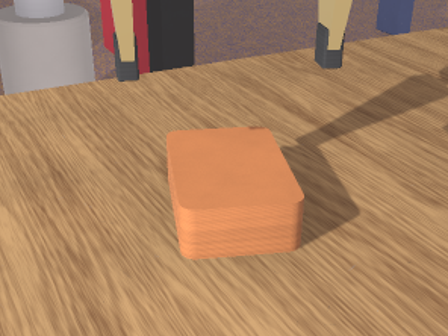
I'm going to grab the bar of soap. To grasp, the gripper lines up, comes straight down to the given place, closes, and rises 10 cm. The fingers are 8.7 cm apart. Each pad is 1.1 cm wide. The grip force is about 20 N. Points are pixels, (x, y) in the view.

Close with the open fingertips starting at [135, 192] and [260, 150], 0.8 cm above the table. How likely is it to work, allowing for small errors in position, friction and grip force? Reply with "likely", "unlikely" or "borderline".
borderline
